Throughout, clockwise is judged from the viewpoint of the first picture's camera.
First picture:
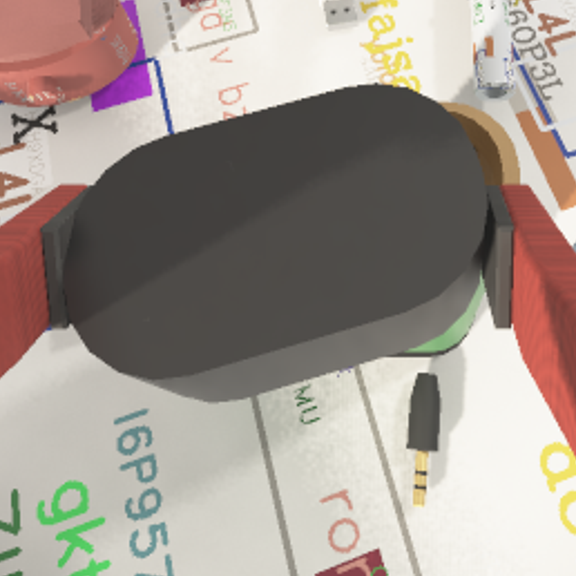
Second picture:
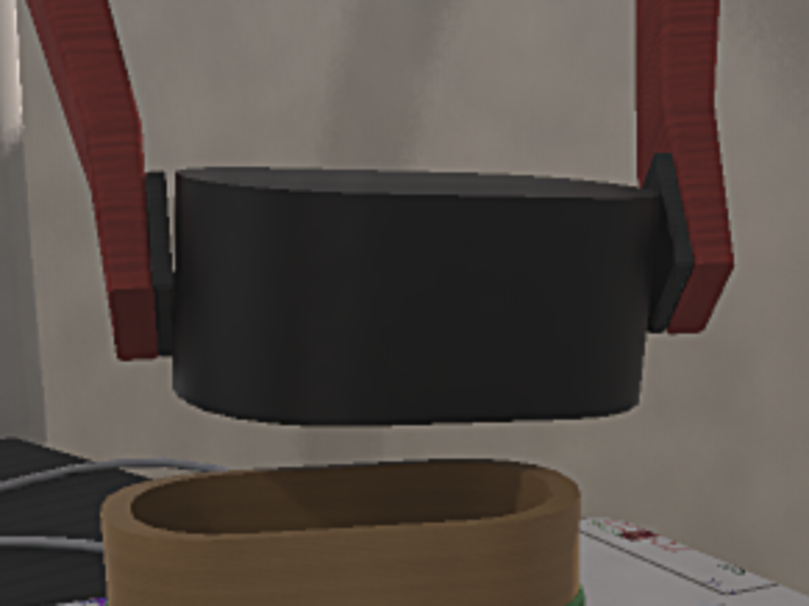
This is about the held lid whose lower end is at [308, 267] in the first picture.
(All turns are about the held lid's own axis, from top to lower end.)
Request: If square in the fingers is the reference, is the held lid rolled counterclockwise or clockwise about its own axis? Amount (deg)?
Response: 15° counterclockwise
